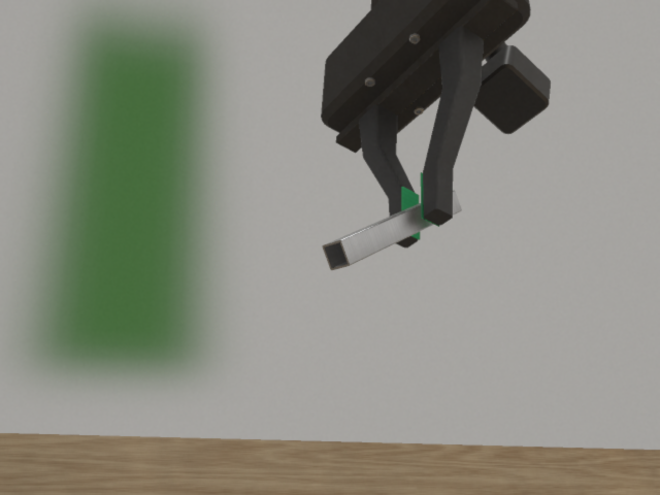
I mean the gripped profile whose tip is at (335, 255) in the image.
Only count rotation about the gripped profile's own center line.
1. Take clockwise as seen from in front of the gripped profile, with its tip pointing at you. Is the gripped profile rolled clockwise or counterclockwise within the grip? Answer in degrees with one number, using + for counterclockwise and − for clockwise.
-15
